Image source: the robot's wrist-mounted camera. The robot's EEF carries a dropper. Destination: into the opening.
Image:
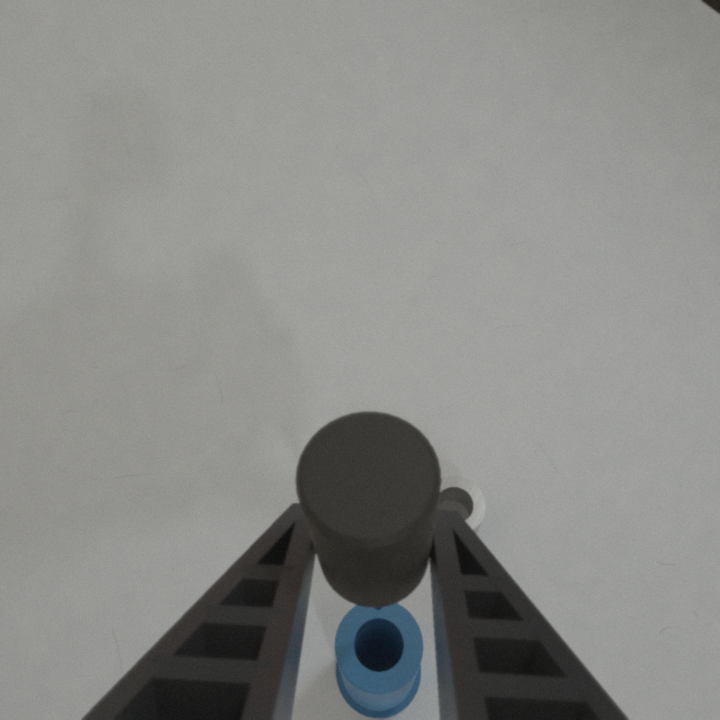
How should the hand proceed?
Shift the dropper 6.0 mm down in the image. Then slide it straight in.
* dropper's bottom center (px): (378, 605)
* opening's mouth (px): (378, 644)
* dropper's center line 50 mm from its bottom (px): (373, 541)
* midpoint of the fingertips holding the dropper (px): (373, 520)
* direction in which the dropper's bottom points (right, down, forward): [0.04, 0.54, 0.84]
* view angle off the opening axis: 9°
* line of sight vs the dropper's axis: 12°
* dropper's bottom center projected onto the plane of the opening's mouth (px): (378, 620)
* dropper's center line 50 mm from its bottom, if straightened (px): (378, 541)
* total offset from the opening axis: 6.0 mm
